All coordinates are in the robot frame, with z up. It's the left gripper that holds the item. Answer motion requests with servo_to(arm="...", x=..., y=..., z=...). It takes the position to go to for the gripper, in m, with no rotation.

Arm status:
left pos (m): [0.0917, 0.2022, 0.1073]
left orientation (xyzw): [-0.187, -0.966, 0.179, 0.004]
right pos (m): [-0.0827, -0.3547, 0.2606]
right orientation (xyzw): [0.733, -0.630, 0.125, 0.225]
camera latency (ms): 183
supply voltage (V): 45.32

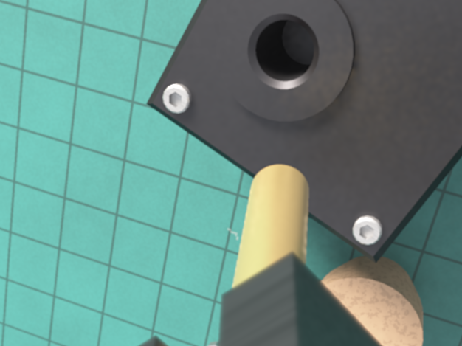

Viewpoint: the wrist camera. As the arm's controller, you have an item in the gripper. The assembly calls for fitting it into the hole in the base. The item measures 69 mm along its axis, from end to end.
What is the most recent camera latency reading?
183 ms
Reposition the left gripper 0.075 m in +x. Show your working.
Now at [0.0917, 0.2022, 0.1073]
Move by [0.0750, 0.0000, 0.0000]
x: 0.0917 + 0.0750 = 0.1667
y: 0.2022 + 0.0000 = 0.2022
z: 0.1073 + 0.0000 = 0.1073
Answer: servo_to(arm="left", x=0.1667, y=0.2022, z=0.1073)
